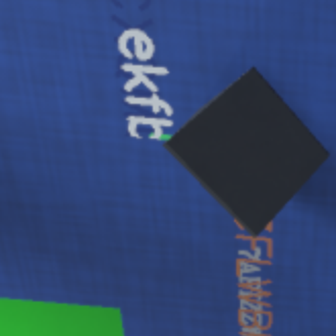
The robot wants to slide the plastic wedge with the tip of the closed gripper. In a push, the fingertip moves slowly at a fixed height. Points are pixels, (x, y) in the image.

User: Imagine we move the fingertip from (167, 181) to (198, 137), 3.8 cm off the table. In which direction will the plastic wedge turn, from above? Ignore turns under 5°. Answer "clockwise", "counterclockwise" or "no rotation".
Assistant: clockwise
